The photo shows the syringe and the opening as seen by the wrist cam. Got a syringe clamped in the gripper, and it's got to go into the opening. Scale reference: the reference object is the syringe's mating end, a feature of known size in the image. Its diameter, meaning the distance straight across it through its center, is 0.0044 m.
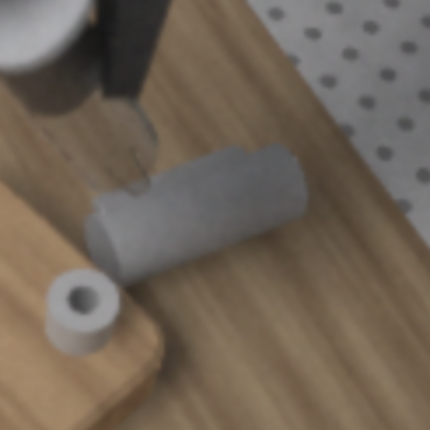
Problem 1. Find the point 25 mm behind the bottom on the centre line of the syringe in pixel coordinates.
(91, 118)
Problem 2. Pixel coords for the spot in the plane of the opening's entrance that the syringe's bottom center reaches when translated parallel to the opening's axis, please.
(122, 263)
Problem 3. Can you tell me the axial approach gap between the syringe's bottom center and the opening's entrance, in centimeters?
2.20
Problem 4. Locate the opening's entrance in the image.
(83, 299)
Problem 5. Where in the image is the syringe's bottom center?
(139, 185)
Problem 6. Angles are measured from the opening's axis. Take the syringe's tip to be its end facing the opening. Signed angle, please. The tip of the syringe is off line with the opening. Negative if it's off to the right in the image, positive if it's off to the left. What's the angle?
-18°
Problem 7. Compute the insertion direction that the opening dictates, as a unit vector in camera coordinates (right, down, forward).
[-0.01, 0.40, 0.92]
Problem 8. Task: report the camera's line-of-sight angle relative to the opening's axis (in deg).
30
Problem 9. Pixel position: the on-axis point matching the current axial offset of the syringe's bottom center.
(95, 225)
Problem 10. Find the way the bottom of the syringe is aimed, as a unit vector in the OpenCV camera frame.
[0.36, 0.14, 0.92]
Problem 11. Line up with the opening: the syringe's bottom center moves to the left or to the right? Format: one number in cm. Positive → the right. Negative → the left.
-0.52
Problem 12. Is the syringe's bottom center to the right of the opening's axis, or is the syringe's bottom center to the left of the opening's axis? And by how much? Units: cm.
0.52 cm right
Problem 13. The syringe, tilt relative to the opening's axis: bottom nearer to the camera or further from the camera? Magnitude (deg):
19 degrees further
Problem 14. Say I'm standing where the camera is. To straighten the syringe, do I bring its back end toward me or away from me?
Away
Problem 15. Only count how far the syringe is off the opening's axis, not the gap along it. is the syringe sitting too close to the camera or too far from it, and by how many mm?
too far from the camera, 8.1 mm
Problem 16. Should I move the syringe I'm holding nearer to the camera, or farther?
I should move it nearer.
